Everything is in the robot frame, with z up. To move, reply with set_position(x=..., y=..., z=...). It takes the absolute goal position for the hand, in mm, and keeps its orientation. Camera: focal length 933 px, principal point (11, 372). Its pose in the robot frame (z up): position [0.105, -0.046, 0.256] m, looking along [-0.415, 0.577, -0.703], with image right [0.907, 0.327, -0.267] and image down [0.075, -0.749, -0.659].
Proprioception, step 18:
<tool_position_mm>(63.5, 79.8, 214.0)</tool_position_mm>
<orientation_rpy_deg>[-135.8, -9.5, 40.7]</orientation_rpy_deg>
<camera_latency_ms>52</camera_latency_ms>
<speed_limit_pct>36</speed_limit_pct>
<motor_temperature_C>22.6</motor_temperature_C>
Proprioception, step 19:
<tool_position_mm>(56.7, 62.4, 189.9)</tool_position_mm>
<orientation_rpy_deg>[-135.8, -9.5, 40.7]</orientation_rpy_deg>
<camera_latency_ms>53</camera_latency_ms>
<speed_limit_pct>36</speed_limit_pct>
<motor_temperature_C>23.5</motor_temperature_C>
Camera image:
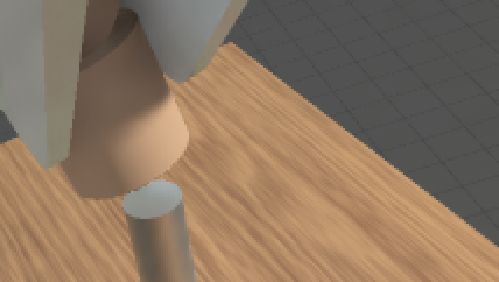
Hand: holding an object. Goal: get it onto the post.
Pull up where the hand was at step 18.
(63.5, 79.8, 214.0)
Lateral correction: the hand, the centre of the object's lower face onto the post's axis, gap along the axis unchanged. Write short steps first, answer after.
Now at (56.7, 62.4, 189.9)
Move by (1.3, 1.9, 0.0)
x: 56.7 + 1.3 = 58.0
y: 62.4 + 1.9 = 64.3
z: 189.9 + 0.0 = 189.9
Answer: set_position(x=58.0, y=64.3, z=189.9)
